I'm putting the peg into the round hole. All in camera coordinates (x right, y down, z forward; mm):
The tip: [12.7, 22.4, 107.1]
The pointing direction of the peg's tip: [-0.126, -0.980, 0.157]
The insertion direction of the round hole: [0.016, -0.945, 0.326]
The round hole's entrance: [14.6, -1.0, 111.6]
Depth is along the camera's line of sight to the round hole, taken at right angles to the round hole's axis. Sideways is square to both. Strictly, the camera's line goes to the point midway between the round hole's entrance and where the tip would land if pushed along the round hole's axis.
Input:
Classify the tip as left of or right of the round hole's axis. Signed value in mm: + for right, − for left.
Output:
-2
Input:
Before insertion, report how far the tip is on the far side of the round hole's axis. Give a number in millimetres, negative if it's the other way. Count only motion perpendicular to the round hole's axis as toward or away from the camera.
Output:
3
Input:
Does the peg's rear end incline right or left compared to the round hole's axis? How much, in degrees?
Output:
7° right
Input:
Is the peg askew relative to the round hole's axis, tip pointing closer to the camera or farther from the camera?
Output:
Closer
